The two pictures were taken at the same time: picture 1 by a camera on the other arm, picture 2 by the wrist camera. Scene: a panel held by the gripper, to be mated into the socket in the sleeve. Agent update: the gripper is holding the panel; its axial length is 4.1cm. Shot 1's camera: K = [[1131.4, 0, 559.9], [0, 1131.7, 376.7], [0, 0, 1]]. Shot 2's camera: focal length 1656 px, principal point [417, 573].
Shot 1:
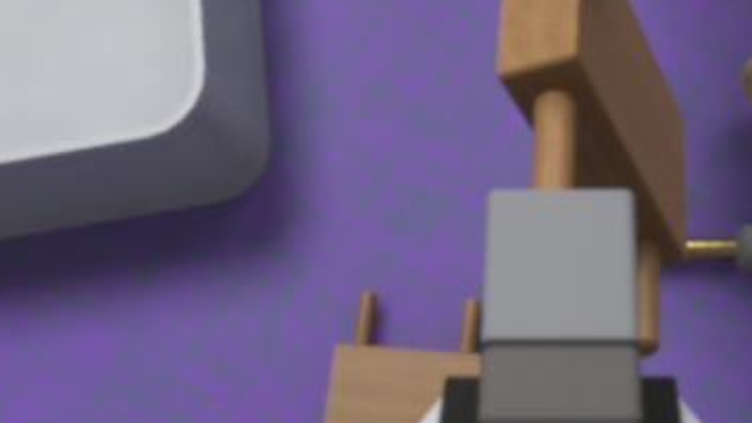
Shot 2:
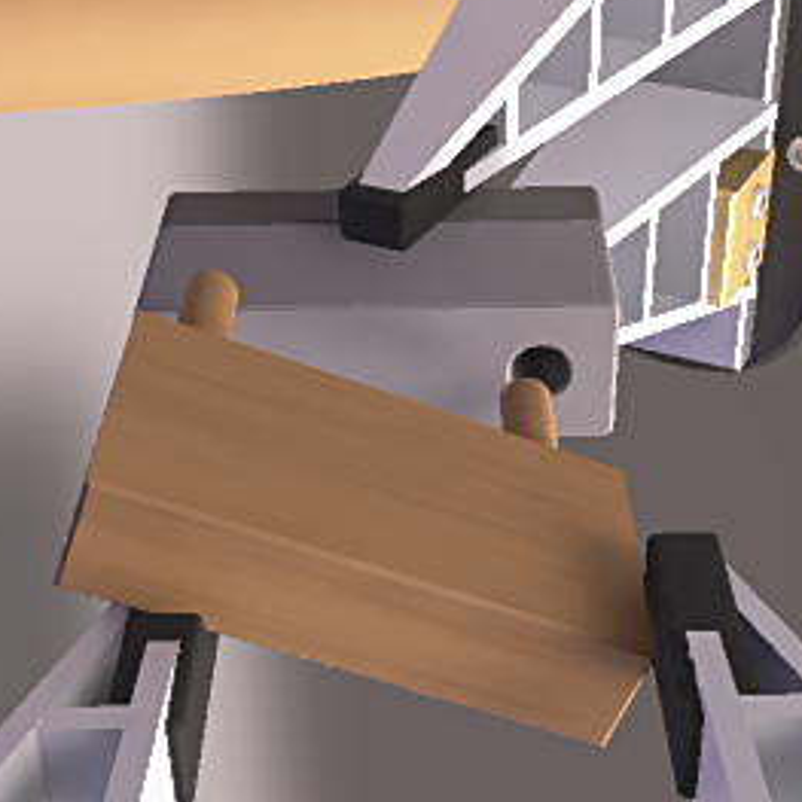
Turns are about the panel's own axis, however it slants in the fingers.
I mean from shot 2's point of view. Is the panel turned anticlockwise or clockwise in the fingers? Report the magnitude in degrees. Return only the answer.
Clockwise, 22°
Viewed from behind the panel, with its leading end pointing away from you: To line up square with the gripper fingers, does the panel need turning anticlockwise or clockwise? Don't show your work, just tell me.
Anticlockwise
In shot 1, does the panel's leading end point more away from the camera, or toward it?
Toward
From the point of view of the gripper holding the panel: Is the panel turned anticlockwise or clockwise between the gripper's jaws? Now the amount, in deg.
Clockwise, 22°
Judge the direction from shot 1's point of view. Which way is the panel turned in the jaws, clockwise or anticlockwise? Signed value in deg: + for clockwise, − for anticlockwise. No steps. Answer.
-22
